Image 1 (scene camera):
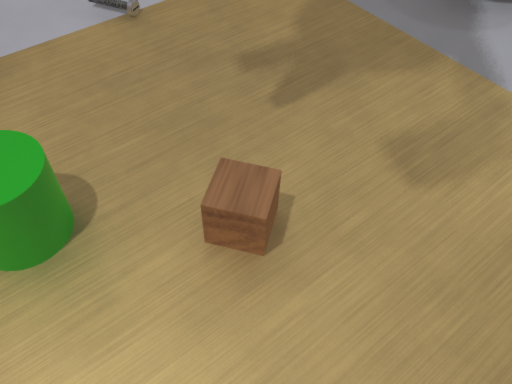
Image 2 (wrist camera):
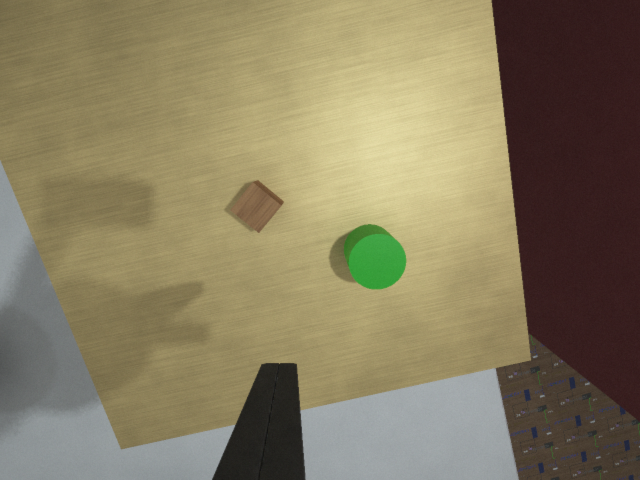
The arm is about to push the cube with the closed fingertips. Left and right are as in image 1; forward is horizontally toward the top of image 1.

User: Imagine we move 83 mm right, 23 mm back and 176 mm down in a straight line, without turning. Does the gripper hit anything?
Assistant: No
